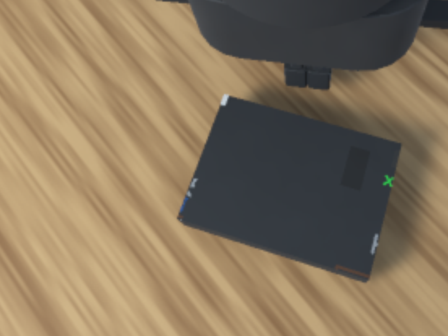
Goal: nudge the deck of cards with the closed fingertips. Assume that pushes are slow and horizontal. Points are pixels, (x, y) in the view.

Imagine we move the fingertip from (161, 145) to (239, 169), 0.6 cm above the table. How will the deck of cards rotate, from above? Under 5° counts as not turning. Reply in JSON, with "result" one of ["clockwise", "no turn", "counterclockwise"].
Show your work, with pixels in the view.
In the view, it goes mostly right.
The center of mass is at (292, 184).
The push's line passes through the center of mass.
Pushing right, through the center of mass, slides it with almost no turn.
Answer: {"result": "no turn"}
